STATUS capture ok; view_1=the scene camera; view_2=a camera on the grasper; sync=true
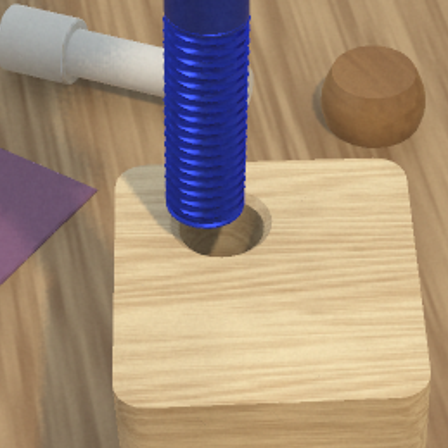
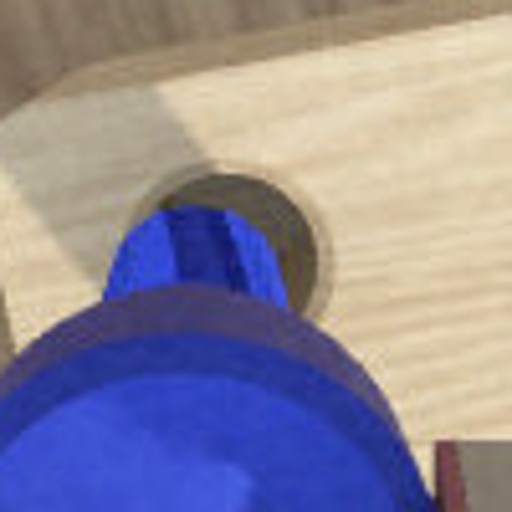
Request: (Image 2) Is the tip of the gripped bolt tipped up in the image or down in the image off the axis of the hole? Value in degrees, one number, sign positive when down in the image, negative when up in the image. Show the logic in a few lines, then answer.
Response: Tip at (194, 288)
50 mm back along its center line: (190, 376)
If it were straight, that would be at (163, 389)
The difference has a component of 13.0 px up in the image
At about 10.93 px/mm, that's 13.0 / 10.93 = 1.2 mm
Its back end leans asin(1.2 / 50) = 1° that way, so its tip points down in the image
So: +1
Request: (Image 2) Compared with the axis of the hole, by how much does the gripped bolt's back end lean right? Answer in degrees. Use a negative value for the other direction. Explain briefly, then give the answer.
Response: Tip at (194, 288)
50 mm back along its center line: (190, 376)
If it were straight, that would be at (163, 389)
The difference has a component of 27.7 px right
At about 11.21 px/mm, that's 27.7 / 11.21 = 2.5 mm
Its back end leans asin(2.5 / 50) = 3° that way, so its tip points left
So: +3
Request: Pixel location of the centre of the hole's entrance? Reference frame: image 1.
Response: (221, 222)
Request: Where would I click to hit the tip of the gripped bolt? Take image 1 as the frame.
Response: (205, 204)
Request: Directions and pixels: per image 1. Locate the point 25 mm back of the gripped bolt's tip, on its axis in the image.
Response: (205, 124)
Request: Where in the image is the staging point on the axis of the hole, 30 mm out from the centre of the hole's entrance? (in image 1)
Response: (216, 128)
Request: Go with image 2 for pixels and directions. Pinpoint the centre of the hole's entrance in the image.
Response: (227, 266)
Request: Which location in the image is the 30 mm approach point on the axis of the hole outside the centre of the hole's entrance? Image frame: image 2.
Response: (215, 315)
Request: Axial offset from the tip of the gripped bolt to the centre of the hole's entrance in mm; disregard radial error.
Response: 6.7 mm
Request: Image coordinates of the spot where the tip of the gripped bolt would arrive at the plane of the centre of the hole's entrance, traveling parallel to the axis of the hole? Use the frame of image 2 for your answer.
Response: (197, 278)
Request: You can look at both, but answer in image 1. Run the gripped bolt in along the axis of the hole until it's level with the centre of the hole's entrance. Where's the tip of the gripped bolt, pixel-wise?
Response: (206, 224)
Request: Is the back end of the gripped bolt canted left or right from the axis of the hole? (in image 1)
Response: right
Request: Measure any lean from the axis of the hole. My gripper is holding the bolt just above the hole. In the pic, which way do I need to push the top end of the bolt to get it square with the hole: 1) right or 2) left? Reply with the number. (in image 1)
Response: 2
